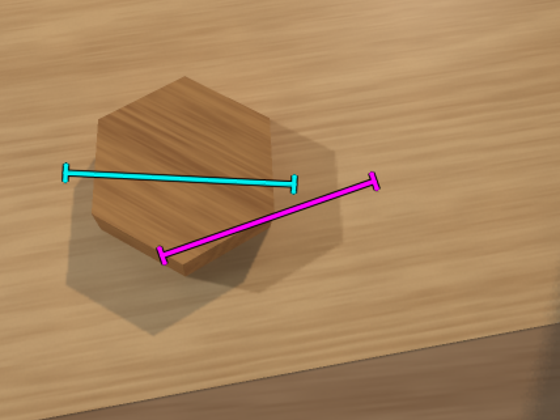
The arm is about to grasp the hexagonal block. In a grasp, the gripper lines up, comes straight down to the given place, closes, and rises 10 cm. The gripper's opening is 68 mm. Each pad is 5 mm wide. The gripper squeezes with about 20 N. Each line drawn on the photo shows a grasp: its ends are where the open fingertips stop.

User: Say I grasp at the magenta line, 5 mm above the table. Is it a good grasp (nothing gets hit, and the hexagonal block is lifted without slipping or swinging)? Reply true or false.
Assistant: false
